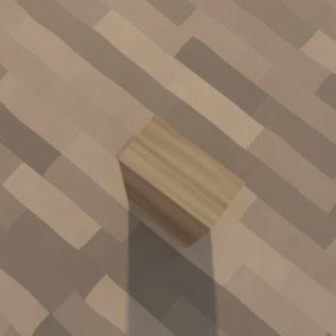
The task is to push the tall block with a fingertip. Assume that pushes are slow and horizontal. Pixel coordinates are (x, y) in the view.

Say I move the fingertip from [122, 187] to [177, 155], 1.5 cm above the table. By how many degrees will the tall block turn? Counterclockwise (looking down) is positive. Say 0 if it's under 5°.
-19
